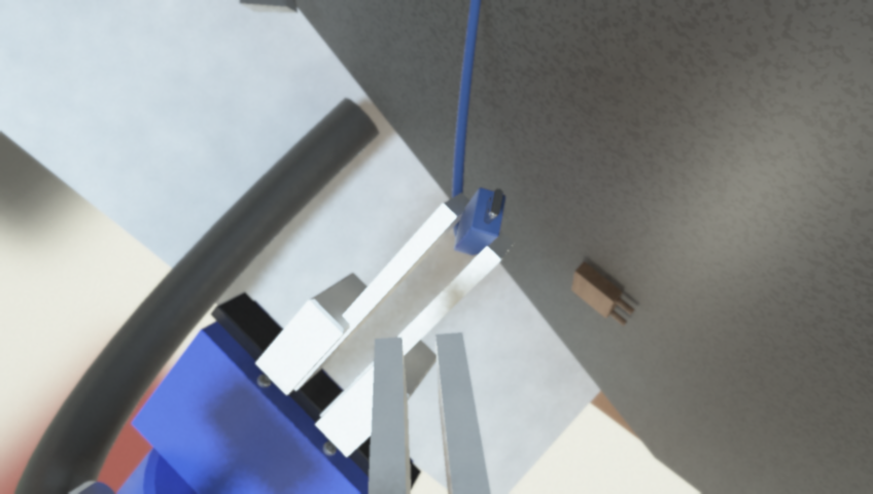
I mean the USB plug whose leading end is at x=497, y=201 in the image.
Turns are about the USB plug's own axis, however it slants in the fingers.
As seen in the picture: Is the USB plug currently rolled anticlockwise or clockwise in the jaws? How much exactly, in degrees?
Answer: Anticlockwise, 31 degrees
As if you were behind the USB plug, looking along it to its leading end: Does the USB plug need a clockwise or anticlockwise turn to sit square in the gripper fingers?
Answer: Anticlockwise
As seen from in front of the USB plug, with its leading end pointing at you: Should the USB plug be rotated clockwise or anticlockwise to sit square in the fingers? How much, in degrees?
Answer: Clockwise, 31 degrees
